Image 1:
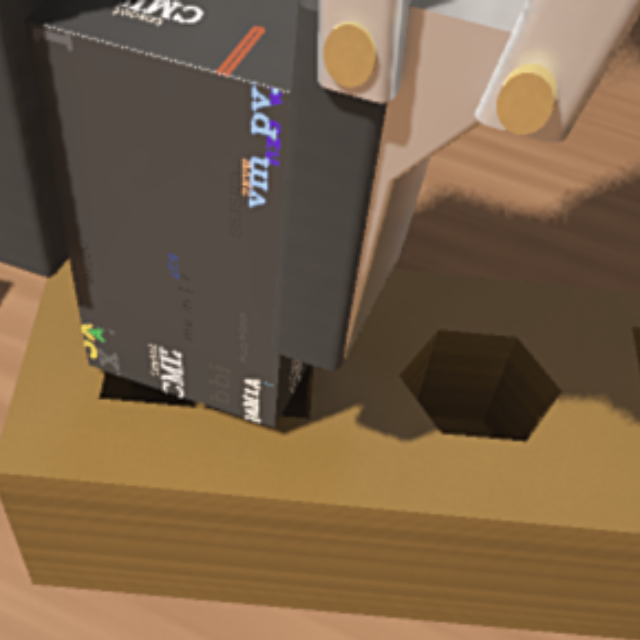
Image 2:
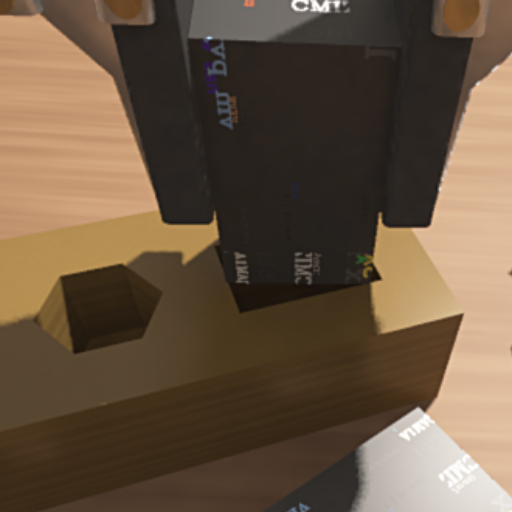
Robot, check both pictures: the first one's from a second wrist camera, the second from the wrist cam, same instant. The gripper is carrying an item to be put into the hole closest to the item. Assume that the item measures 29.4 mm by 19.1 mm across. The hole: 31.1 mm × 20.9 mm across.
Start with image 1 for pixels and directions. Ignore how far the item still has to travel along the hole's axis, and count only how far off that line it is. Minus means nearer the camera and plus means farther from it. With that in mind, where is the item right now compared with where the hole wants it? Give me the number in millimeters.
-1.2 mm

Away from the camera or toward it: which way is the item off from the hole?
toward

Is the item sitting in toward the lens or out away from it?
in

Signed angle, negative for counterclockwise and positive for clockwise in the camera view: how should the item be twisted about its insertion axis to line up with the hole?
-18°

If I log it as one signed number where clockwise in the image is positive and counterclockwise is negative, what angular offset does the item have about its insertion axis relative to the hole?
18°

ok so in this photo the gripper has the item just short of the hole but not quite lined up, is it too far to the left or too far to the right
too far to the left

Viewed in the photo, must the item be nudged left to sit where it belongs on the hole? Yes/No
No
